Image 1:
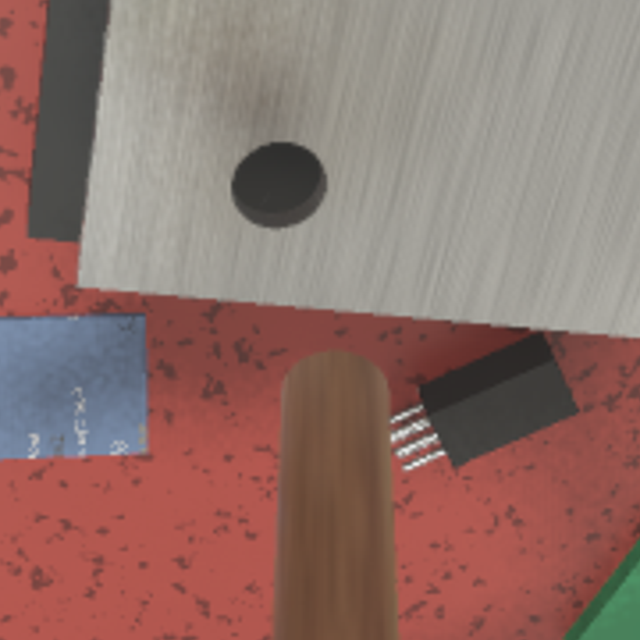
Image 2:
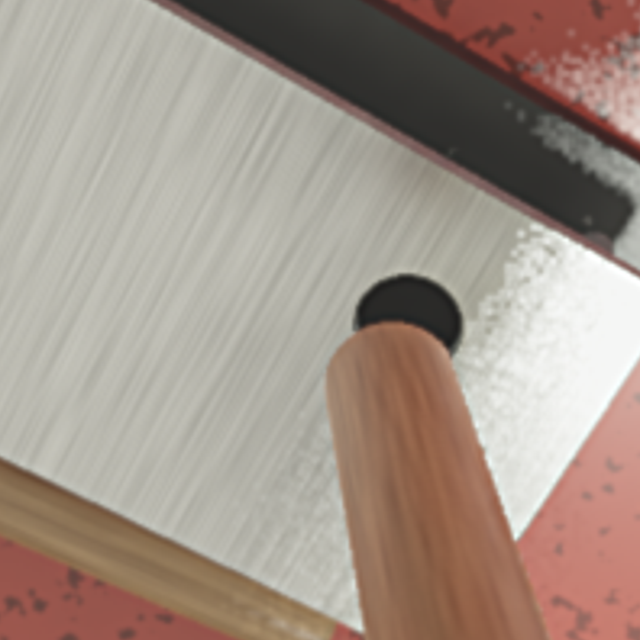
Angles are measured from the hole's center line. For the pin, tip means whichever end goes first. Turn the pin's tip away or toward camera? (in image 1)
away
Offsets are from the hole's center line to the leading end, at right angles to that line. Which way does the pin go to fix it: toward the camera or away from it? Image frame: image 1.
Toward the camera, 7.2 mm.
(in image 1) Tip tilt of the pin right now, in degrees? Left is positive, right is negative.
-9°
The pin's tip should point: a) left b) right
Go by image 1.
a
